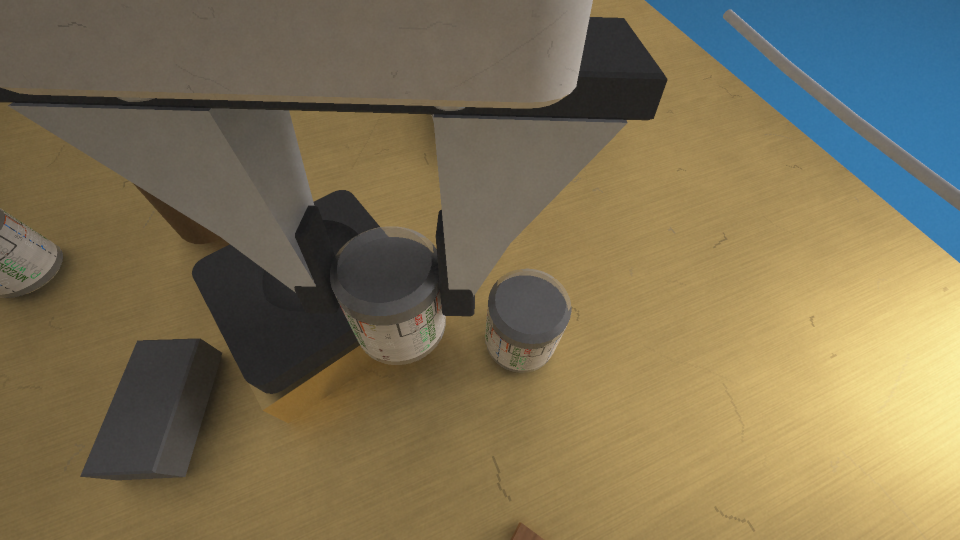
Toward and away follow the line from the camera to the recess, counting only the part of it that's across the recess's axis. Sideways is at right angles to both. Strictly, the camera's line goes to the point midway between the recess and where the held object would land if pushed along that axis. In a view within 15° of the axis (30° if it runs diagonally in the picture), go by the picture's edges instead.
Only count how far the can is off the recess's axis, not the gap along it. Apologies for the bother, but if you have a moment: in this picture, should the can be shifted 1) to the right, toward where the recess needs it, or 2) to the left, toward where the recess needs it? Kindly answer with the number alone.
2
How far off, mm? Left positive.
-14.3 mm
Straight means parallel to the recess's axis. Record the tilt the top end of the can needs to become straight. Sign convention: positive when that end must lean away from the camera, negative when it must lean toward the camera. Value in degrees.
-3°
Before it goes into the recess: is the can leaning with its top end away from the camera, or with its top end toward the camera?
away
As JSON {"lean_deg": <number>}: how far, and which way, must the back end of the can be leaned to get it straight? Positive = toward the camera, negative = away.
{"lean_deg": 3}
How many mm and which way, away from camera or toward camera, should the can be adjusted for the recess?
34.7 mm away from the camera.
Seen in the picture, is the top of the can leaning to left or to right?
right
